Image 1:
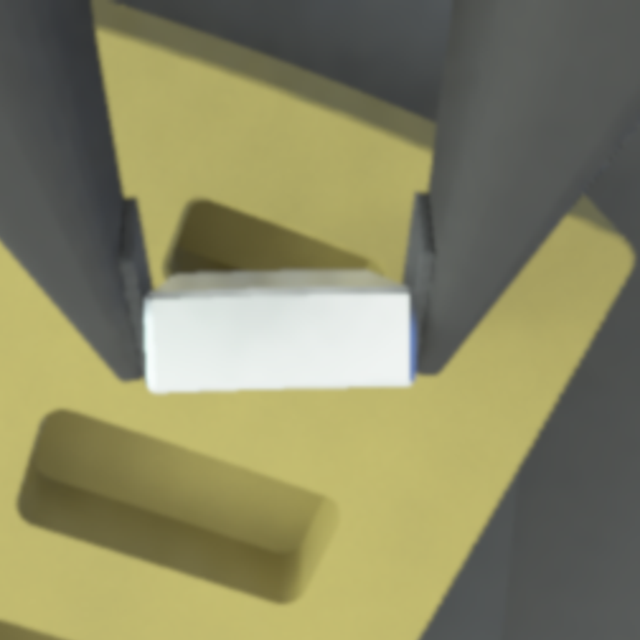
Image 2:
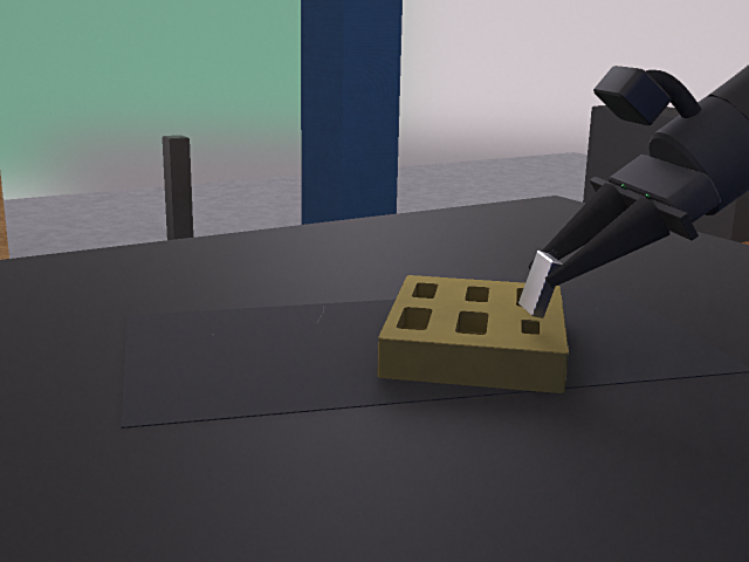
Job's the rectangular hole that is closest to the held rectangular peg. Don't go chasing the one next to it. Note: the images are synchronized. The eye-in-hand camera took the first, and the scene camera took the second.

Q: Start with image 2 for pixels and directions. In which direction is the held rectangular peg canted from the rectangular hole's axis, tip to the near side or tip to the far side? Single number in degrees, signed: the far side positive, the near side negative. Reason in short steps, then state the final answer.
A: If it were straight, the held rectangular peg would be seen about 72° from end-on
It's seen about 77° from end-on
Its back end leans 77 - 72 = 5° to the far side, so its tip points to the near side
Final answer: -5
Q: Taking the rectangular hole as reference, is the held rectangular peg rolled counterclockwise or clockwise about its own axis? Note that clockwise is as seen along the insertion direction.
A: Counterclockwise
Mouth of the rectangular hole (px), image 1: (275, 272)
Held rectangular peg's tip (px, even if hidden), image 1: (272, 307)
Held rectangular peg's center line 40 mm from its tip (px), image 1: (280, 337)
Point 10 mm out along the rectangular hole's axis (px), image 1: (275, 295)
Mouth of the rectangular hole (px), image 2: (531, 326)
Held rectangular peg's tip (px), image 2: (530, 311)
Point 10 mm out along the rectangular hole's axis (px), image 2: (532, 313)
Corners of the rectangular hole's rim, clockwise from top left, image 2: (522, 319), (539, 320), (540, 334), (521, 333)
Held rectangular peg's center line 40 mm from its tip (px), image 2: (549, 259)
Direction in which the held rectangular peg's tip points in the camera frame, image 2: [-0.29, 0.92, 0.25]
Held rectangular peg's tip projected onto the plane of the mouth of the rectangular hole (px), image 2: (529, 326)
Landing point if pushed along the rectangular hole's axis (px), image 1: (272, 279)
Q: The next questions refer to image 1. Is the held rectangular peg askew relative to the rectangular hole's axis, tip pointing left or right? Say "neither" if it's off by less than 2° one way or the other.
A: neither
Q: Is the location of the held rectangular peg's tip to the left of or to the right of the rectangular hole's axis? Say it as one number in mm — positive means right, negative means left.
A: -0.4
